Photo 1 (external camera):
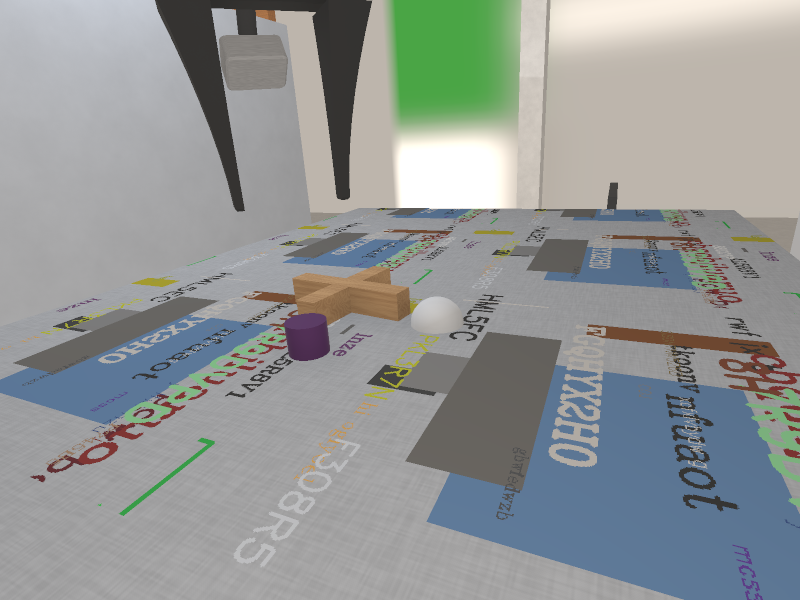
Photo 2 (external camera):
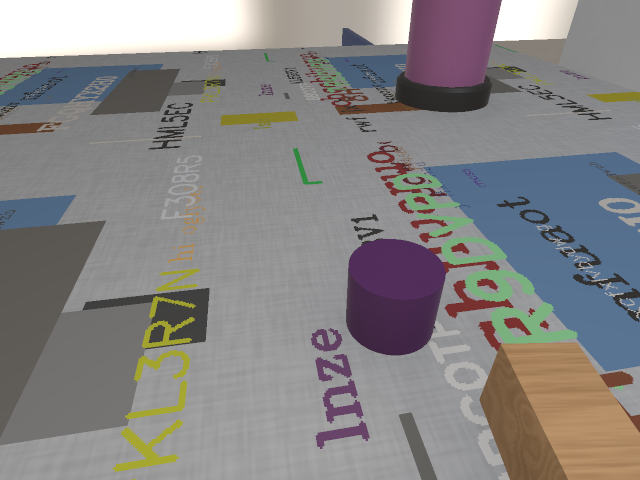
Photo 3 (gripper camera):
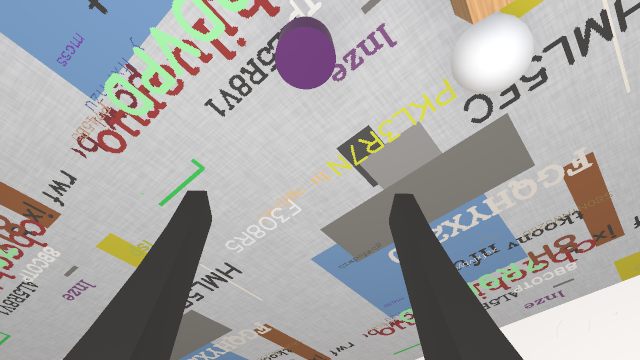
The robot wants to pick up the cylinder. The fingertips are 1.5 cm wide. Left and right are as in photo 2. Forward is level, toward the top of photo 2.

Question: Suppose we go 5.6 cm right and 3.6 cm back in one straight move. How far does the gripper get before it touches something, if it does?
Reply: All the way
